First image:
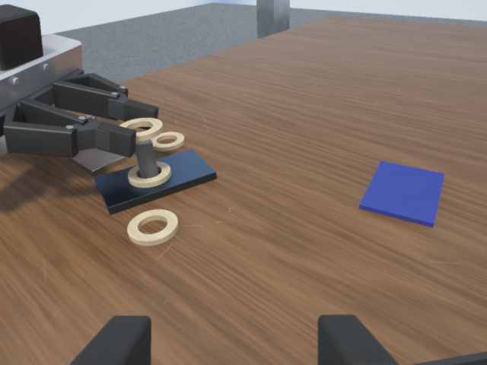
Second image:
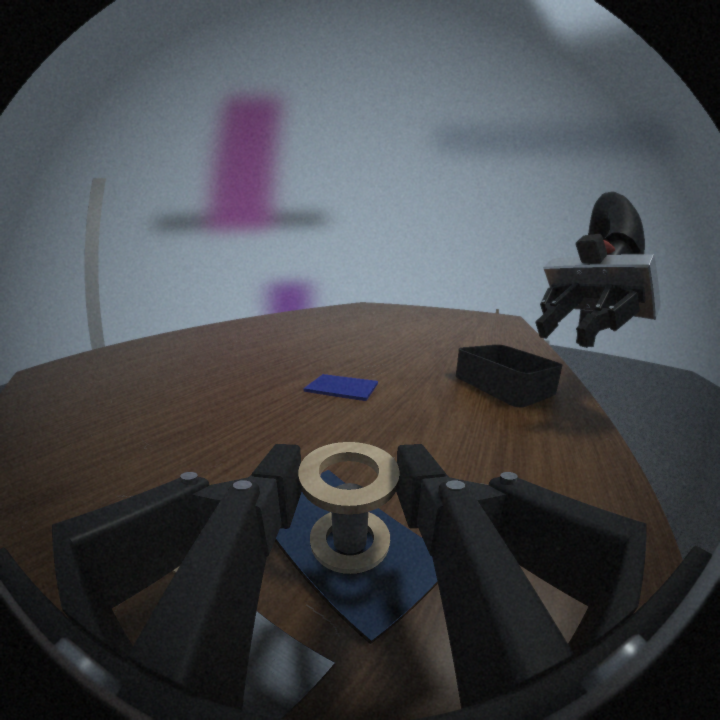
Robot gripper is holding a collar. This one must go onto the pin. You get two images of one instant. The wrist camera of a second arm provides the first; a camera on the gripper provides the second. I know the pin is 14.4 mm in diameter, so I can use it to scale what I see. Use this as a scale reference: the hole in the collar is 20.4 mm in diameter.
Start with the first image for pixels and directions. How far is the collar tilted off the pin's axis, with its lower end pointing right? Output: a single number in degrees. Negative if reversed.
0

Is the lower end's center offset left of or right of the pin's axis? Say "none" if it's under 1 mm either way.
none
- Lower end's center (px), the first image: [140, 132]
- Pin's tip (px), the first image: [142, 141]
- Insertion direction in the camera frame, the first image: [0.05, 0.84, 0.54]
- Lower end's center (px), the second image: [348, 478]
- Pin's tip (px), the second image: [349, 493]
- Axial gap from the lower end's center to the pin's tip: 7.7 mm
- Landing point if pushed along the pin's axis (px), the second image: [349, 493]
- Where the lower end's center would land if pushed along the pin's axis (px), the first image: [142, 141]
